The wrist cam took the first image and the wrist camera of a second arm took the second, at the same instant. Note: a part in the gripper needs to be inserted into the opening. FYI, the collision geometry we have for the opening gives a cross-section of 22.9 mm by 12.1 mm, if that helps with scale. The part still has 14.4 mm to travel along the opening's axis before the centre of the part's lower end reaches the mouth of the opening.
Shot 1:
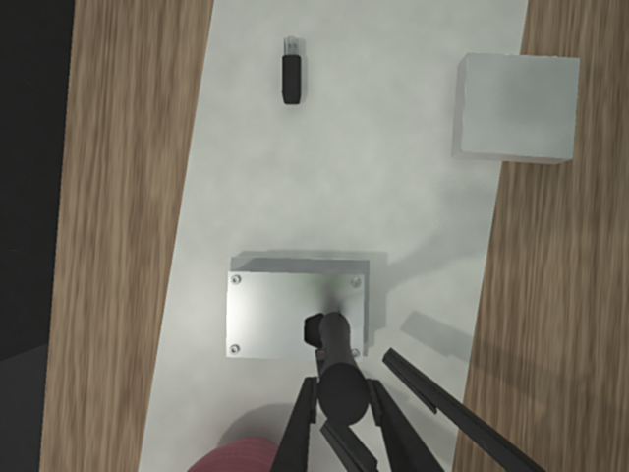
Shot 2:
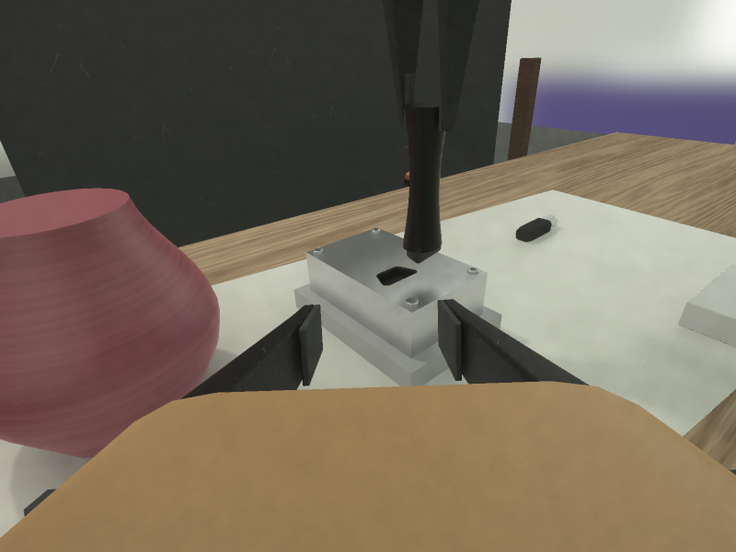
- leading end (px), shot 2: (421, 254)
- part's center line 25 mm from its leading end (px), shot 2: (423, 208)
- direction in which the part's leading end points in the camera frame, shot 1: [0.03, 0.00, 1.00]
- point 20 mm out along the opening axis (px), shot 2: (394, 241)
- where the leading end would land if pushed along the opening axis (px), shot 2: (421, 278)
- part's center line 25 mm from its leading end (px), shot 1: (336, 343)
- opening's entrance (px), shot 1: (314, 330)
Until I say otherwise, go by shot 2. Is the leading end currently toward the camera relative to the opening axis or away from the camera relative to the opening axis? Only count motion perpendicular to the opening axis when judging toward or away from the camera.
toward
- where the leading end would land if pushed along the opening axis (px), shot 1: (333, 320)
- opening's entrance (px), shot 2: (394, 274)
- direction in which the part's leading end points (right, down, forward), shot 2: [0.03, 0.88, 0.48]
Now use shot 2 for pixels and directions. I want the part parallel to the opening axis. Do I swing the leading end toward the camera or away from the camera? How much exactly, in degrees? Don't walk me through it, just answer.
0°
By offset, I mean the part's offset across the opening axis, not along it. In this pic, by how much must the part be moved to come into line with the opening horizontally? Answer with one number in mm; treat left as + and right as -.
+14.4 mm
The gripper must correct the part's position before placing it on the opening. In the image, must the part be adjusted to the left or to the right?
To the left
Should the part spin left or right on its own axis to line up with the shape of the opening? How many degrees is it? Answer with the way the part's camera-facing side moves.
9° left
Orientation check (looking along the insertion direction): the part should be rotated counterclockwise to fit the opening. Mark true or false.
False
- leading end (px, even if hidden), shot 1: (334, 327)
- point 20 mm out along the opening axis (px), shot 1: (312, 342)
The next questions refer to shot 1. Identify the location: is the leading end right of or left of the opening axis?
right
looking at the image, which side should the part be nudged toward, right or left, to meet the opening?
left
